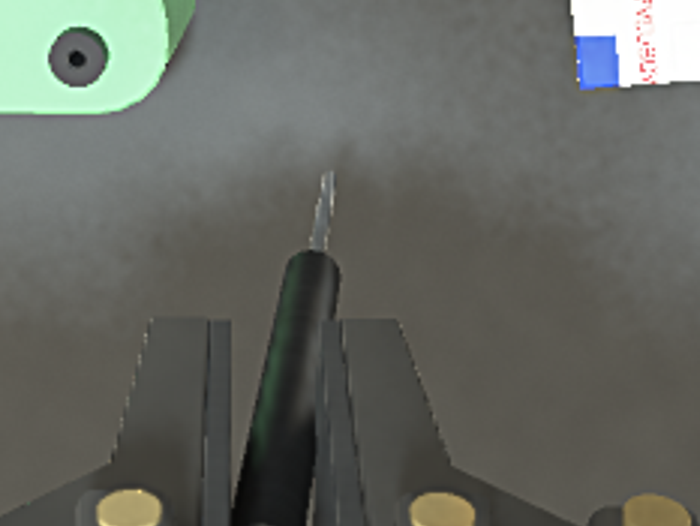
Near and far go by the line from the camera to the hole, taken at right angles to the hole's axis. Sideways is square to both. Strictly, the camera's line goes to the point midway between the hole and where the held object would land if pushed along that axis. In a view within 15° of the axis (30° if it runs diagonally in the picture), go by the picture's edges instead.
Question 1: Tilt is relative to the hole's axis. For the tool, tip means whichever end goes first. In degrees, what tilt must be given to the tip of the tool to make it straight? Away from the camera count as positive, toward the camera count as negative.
-3°
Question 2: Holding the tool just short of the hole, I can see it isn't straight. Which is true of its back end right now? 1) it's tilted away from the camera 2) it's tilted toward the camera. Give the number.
2
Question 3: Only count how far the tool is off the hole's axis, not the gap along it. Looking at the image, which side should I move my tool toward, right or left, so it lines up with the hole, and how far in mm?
Left, 38 mm
